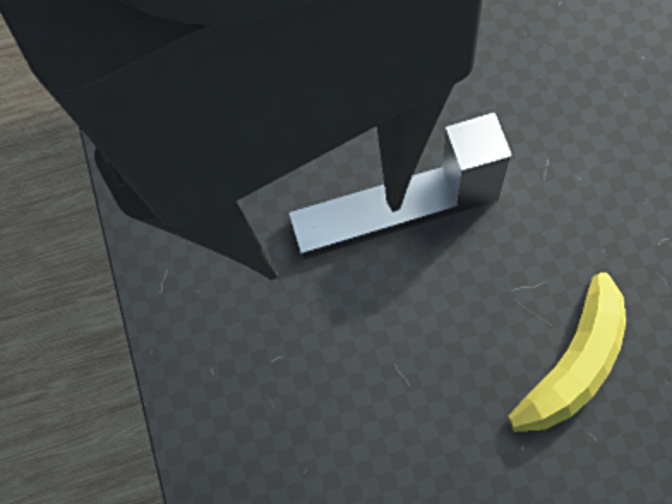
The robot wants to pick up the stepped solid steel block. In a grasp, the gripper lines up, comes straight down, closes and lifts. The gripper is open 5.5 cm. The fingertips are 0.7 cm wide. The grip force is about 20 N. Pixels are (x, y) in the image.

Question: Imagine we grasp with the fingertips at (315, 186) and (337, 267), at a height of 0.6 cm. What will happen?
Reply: It swings in the fingers, since they grip too far from its center of mass.
